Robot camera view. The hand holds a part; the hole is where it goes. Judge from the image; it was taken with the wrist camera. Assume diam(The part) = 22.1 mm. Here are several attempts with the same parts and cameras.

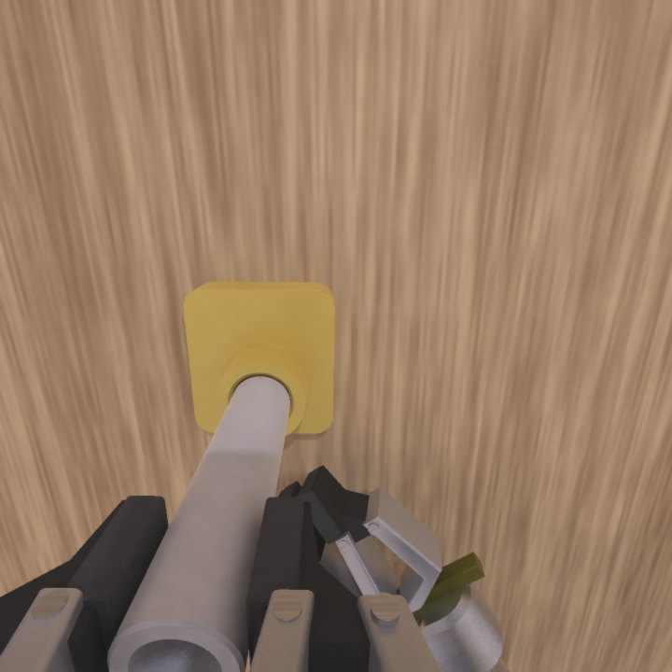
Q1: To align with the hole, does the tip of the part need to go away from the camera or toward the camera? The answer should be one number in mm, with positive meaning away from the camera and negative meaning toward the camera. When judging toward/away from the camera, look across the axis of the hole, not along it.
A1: 0.2
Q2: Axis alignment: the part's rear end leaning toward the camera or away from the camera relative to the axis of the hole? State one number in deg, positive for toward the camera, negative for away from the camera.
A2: 0
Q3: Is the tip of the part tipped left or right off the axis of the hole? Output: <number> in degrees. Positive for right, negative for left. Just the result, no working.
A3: 0
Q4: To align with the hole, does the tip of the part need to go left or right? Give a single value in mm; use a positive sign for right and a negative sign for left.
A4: -0.3

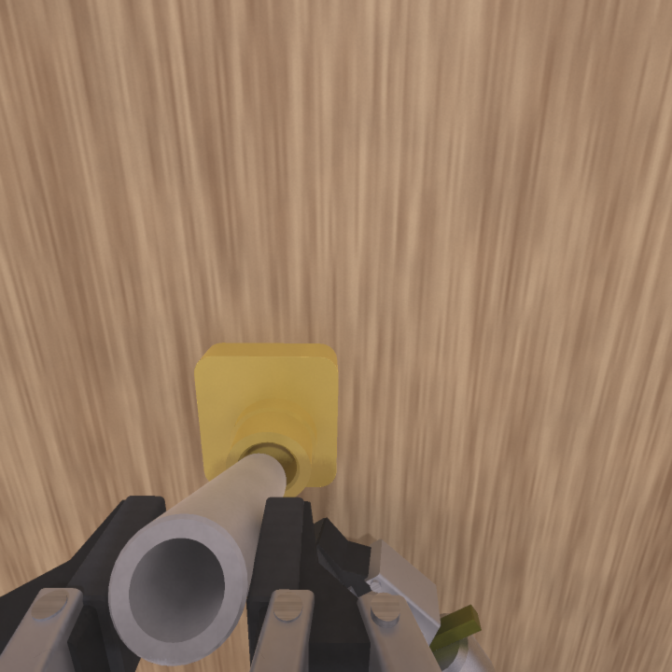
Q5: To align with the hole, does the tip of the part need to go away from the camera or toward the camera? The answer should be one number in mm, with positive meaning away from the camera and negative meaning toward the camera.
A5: -2.0
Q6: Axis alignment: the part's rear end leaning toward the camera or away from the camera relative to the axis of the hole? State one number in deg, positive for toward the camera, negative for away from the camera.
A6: 29
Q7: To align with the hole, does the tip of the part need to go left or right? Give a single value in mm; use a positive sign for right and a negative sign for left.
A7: 2.9

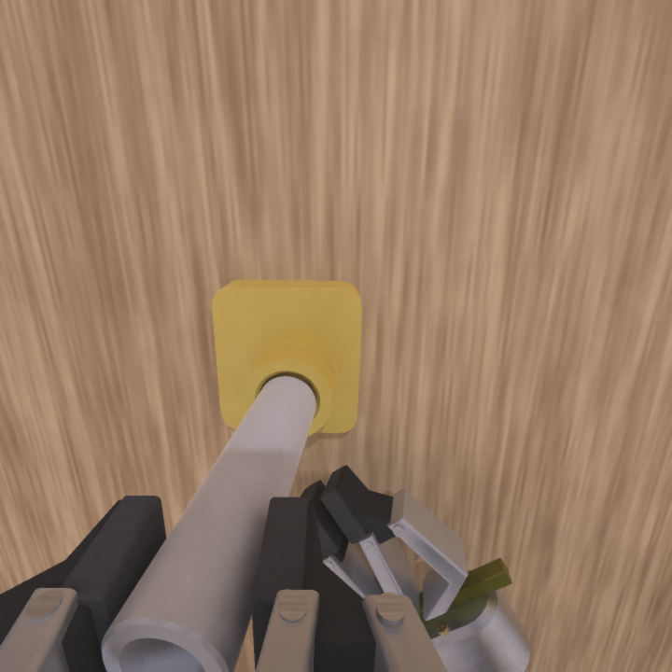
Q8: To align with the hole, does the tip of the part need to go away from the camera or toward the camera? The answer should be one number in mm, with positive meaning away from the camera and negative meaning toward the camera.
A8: 0.0
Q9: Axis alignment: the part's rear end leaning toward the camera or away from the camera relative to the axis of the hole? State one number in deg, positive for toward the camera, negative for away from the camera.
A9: -2
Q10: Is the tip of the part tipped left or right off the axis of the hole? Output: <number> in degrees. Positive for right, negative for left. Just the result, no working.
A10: 5
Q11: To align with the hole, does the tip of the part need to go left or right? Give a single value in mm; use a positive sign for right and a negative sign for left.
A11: -0.3

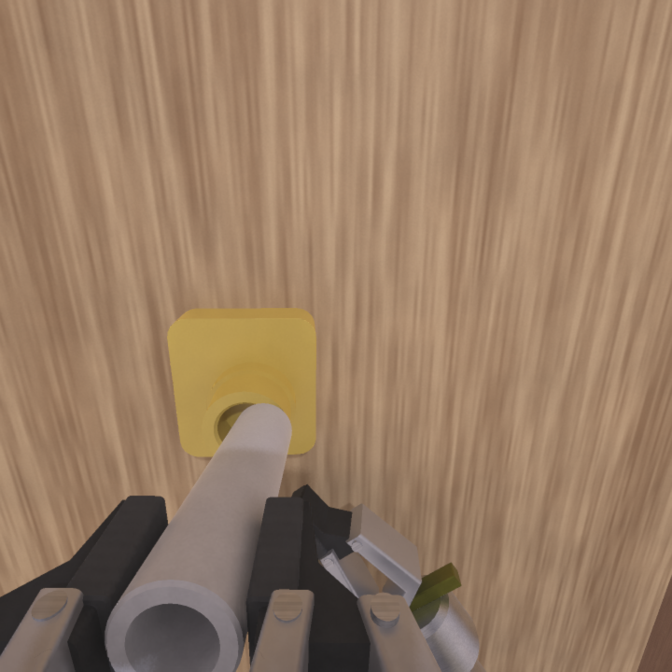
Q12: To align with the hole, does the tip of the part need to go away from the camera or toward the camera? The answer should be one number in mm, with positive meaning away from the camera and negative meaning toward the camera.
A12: 3.0
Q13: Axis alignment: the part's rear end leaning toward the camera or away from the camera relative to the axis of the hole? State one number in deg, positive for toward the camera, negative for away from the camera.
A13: 10
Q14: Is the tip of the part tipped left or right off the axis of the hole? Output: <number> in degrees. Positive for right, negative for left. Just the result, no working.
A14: 6
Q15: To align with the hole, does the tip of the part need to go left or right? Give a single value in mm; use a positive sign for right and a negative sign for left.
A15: -6.7

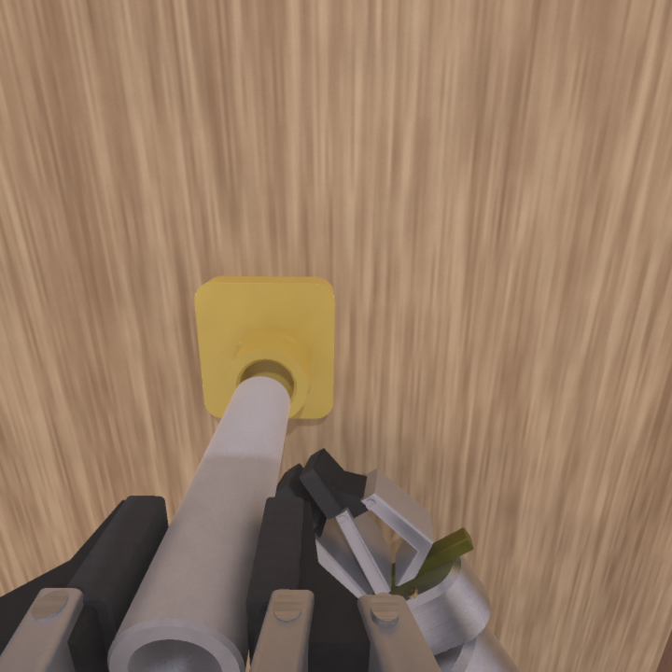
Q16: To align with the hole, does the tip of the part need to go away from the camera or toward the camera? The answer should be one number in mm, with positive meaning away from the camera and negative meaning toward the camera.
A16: 0.0
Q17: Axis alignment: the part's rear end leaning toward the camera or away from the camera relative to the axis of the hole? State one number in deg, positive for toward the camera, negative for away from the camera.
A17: 0
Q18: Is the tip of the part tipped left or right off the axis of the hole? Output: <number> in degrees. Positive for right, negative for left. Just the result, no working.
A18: 0
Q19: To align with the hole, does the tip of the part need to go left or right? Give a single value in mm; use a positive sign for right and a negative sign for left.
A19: 0.0

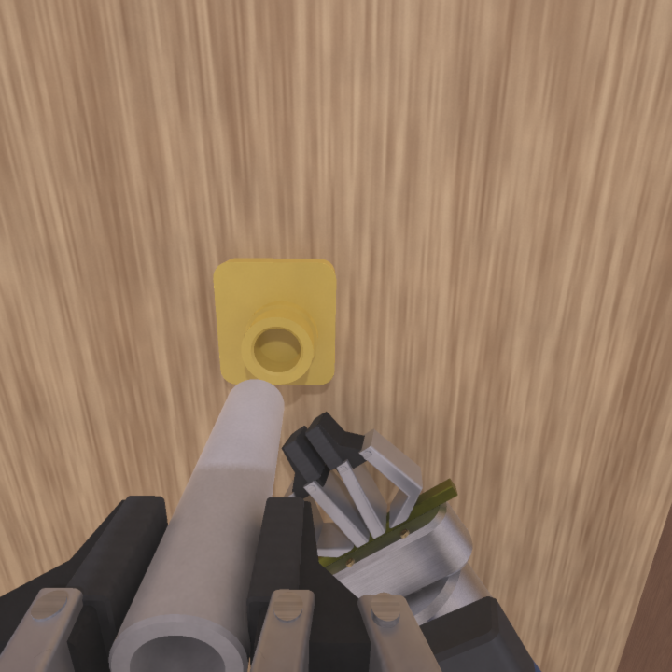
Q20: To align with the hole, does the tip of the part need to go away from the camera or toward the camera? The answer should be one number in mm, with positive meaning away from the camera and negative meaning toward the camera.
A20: -7.7
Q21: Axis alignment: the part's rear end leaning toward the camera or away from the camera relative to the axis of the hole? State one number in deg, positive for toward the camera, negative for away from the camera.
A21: 2
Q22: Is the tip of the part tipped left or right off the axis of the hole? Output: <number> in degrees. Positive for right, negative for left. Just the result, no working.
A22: -1
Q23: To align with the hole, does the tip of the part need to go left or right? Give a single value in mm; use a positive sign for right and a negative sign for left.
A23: 1.4

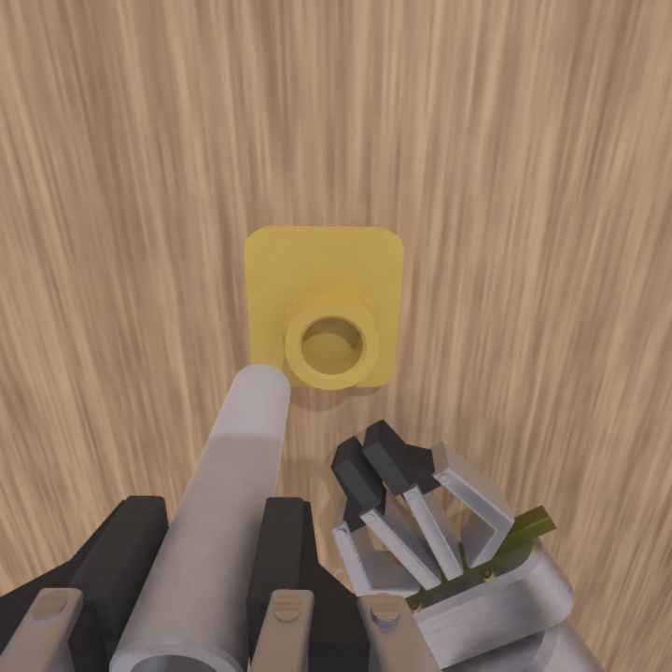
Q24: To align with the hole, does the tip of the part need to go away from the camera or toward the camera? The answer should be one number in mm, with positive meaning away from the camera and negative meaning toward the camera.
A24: -20.9
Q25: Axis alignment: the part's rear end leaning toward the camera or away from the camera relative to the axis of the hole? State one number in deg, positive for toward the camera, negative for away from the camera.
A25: -2
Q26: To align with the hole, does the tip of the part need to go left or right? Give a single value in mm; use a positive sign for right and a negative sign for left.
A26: 23.5

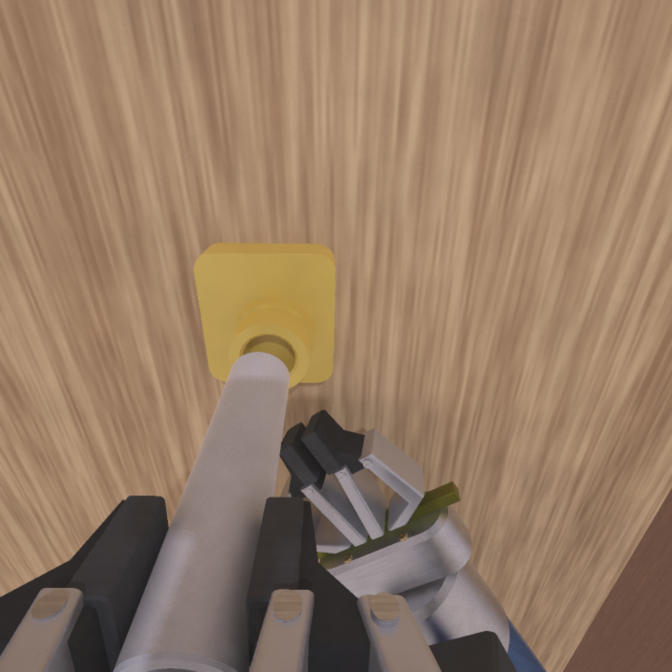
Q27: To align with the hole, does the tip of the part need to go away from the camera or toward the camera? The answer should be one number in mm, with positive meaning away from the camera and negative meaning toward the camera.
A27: 5.8
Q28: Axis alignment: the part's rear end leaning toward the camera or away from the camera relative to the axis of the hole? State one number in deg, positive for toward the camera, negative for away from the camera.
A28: 0
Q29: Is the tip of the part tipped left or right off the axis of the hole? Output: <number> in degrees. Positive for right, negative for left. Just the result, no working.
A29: 0
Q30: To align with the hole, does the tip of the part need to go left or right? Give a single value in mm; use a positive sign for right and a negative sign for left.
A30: 1.6
